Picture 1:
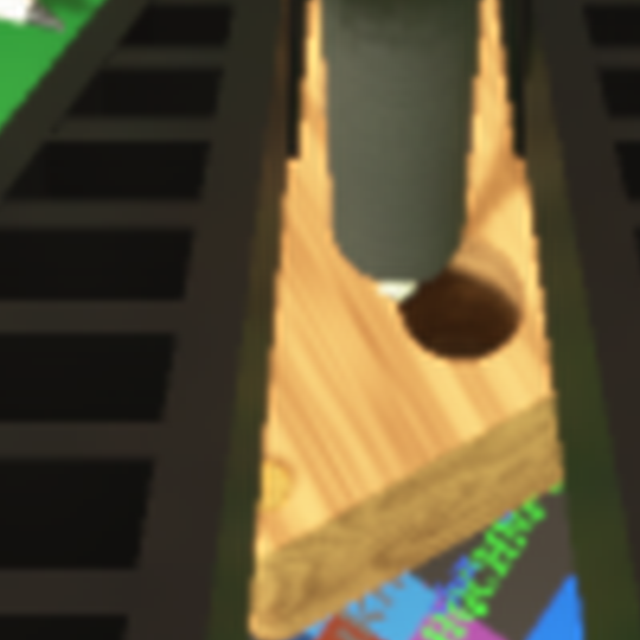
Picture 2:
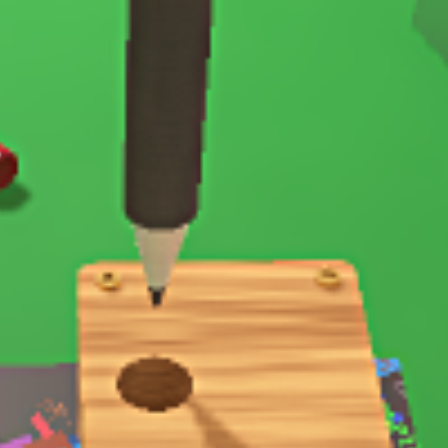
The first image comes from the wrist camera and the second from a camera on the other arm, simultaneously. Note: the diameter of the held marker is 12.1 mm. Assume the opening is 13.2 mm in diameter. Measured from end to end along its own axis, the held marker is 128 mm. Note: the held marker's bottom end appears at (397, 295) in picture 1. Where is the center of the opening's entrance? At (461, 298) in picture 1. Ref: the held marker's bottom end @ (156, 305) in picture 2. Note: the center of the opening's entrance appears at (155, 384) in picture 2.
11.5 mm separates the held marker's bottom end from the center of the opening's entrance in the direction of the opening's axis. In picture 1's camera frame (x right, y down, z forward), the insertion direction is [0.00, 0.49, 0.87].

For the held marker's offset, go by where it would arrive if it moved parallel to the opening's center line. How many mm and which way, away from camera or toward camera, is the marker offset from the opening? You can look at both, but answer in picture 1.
3.8 mm toward the camera.
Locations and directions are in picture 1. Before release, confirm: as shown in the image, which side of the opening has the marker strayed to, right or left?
Left
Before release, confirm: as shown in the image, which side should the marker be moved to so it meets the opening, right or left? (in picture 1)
Right
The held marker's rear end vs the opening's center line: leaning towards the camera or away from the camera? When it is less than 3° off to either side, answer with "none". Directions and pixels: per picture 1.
none
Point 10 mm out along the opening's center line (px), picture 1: (463, 266)
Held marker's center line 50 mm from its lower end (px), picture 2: (168, 48)
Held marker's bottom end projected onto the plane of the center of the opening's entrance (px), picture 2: (154, 353)
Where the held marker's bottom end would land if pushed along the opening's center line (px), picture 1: (396, 332)
